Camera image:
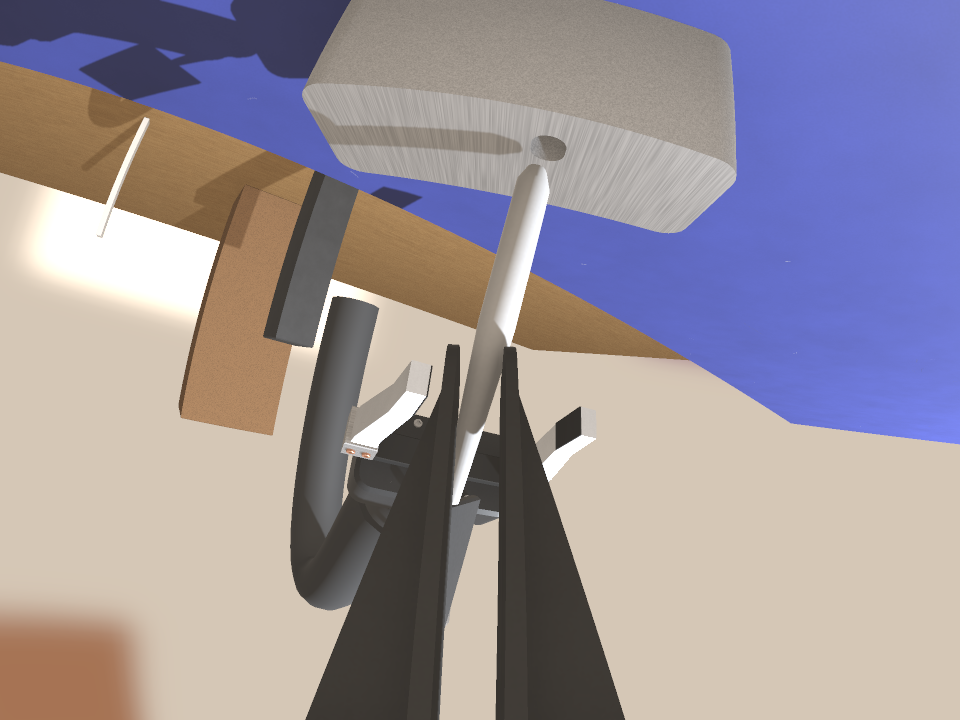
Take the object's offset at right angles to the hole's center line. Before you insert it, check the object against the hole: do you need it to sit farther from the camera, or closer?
Closer
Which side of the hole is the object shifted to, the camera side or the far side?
The far side, 1.1 mm.
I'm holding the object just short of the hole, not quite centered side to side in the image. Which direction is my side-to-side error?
Leftward.
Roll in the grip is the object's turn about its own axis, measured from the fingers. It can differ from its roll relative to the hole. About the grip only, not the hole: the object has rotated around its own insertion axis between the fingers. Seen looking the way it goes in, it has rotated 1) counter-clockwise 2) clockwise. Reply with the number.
1
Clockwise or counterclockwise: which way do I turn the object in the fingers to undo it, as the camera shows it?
clockwise
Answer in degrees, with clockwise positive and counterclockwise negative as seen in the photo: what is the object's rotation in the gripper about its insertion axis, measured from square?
-20.8°
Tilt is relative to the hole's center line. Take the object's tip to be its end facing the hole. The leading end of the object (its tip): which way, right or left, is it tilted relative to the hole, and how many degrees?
Right, 2.4°
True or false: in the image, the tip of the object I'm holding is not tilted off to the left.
True
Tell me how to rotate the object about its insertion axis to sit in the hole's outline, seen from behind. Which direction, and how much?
Clockwise, 19.9 degrees
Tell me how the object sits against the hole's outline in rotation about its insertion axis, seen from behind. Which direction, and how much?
Counterclockwise, 19.9 degrees
